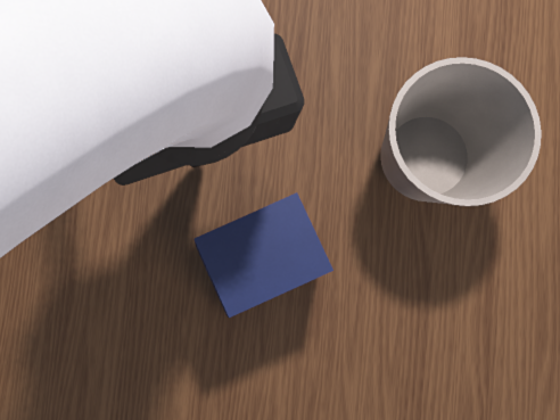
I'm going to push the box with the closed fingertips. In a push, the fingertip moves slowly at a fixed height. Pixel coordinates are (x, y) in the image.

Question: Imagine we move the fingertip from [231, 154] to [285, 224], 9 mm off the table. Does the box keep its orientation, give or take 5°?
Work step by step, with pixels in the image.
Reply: In the image, it goes mostly down.
The center of mass is at [259, 257].
The push's line passes right of the center of mass.
Pushing down, right of the center of mass, turns it clockwise.
Answer: No.
